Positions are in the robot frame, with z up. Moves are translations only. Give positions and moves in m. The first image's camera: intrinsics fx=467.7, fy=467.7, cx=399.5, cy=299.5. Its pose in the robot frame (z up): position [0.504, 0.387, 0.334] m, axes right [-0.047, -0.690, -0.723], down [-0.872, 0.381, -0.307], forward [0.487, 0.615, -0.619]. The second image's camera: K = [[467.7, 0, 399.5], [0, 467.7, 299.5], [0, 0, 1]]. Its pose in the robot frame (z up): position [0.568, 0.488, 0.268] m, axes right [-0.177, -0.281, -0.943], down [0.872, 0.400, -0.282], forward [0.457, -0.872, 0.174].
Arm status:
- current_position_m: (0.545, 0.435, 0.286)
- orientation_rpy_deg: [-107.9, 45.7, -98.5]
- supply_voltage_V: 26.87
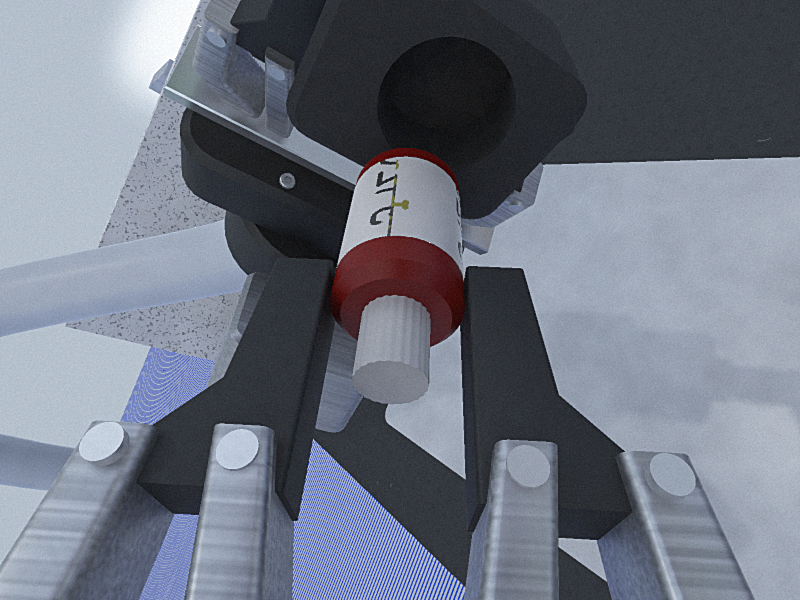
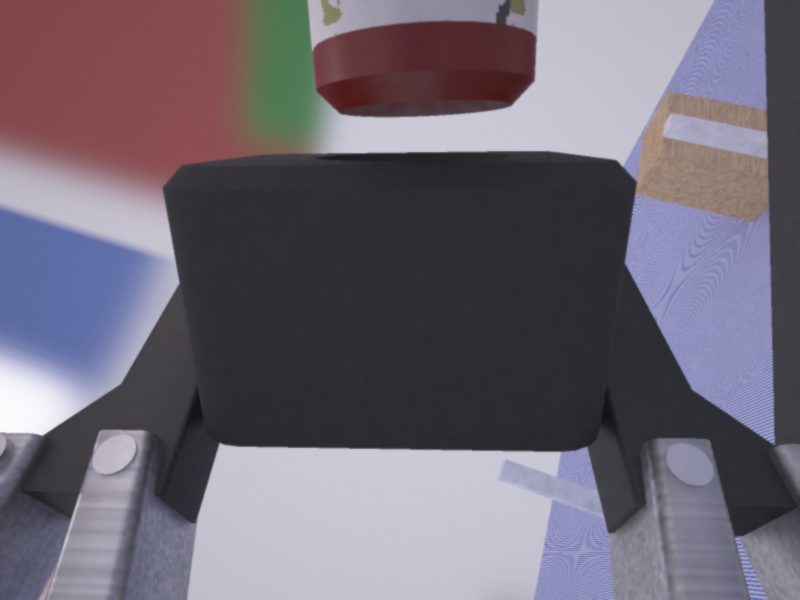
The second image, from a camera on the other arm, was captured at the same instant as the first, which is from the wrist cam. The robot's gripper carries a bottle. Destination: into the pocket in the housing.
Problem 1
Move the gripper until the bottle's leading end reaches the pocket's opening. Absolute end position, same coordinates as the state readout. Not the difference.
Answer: (0.552, 0.420, 0.290)

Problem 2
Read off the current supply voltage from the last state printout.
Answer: 26.87 V
